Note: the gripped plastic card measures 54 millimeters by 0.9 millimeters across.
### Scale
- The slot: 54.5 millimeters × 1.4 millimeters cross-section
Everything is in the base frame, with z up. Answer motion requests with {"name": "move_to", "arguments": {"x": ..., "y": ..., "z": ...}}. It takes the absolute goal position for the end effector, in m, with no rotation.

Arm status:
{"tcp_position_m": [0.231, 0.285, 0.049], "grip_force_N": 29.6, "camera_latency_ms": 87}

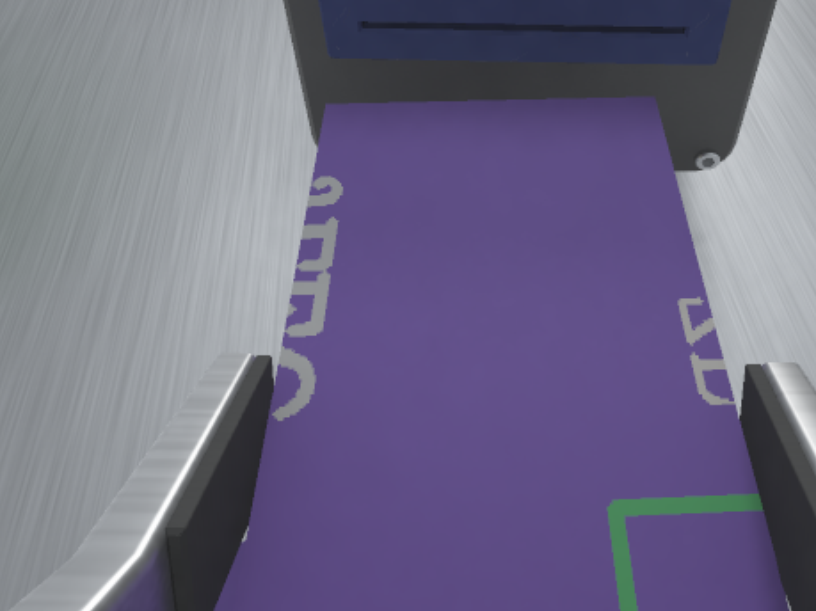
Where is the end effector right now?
[0.231, 0.285, 0.049]
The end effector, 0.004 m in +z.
{"name": "move_to", "arguments": {"x": 0.231, "y": 0.285, "z": 0.053}}
